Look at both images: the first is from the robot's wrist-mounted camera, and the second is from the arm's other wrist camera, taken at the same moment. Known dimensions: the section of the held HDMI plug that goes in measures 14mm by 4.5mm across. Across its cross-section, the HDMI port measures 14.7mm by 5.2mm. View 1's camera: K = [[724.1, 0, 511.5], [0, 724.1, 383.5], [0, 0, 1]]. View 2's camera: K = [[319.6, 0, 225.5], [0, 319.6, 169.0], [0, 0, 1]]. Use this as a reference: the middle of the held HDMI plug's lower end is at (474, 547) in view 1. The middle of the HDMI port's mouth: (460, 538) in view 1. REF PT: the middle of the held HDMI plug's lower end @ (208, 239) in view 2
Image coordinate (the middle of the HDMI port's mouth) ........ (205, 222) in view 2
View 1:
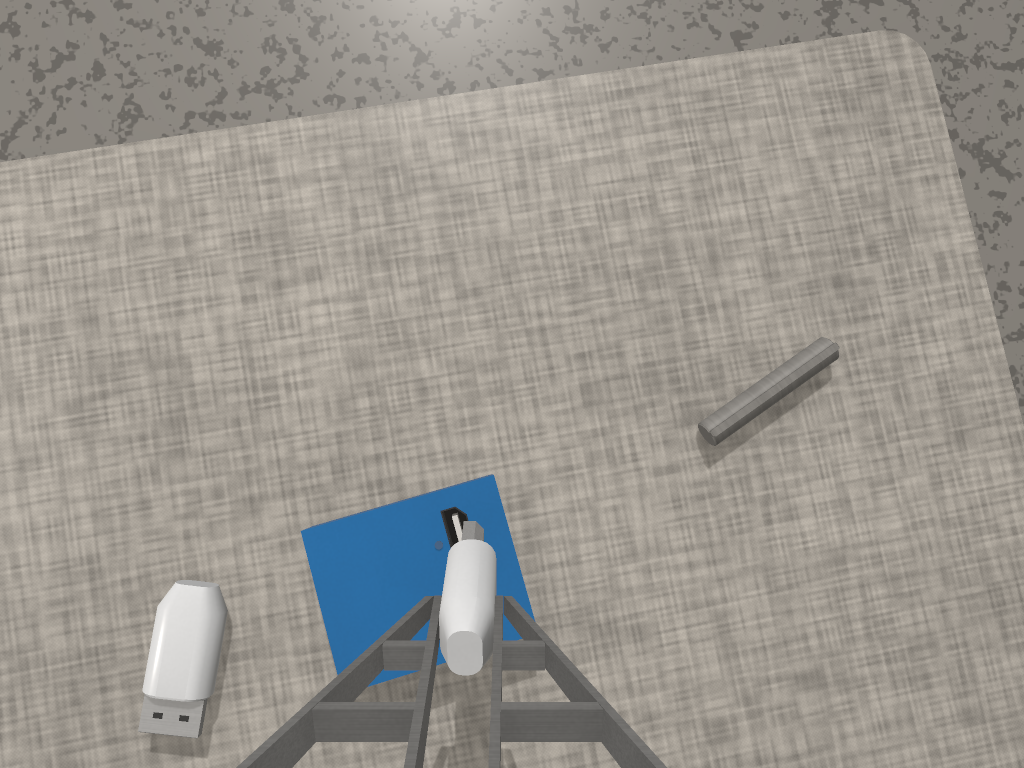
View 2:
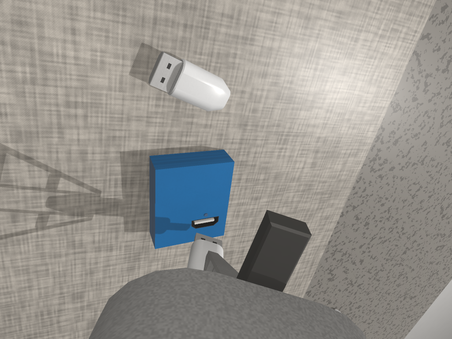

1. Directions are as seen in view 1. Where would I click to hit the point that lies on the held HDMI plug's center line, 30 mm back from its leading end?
(466, 634)
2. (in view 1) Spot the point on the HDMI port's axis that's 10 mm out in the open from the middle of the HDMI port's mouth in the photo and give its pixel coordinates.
(460, 543)
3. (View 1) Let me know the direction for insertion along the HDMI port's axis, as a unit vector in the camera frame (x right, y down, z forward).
[-0.06, 0.11, 0.99]
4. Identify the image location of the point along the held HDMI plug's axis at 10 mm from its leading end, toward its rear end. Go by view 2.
(206, 251)
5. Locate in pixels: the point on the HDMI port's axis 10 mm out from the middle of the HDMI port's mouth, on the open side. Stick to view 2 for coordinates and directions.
(211, 234)
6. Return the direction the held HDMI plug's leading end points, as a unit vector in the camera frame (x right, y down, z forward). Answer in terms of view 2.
[0.00, -0.34, 0.94]
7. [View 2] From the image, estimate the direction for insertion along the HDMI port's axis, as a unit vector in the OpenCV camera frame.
[-0.39, -0.49, 0.78]
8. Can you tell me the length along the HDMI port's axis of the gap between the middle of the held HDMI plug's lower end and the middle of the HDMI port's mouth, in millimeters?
10.2 mm
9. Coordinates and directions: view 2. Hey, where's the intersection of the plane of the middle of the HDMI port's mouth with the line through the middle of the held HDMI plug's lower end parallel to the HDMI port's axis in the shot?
(201, 227)
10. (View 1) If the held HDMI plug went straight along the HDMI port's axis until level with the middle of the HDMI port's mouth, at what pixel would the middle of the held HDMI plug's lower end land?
(474, 542)
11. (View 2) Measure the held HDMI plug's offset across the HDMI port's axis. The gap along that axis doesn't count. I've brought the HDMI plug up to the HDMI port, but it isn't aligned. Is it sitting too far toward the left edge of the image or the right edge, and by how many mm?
The left edge, 2.9 mm
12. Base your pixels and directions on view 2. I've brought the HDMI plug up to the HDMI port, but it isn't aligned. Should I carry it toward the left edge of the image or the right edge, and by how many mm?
The right edge, 2.9 mm
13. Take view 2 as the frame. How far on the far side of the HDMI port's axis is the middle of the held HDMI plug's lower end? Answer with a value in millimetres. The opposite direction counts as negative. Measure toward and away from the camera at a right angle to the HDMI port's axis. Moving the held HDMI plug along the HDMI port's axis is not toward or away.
+1.8
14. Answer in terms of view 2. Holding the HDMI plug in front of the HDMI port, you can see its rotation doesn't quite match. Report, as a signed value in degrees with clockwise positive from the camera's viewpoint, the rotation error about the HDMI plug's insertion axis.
+15 degrees
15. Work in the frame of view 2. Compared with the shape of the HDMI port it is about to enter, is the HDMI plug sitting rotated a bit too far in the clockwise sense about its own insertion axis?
Yes
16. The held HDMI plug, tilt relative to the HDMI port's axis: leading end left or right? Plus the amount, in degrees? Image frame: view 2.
Right, 17°
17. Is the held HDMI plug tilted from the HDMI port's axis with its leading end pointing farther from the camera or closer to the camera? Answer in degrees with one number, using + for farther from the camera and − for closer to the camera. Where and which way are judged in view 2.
+20
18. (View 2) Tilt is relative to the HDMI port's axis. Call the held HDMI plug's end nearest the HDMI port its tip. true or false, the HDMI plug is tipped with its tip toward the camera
false
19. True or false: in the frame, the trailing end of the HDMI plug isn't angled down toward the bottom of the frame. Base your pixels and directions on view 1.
False
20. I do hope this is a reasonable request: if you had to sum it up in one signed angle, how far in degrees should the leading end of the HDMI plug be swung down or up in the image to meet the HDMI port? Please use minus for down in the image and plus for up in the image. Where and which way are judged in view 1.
-26°
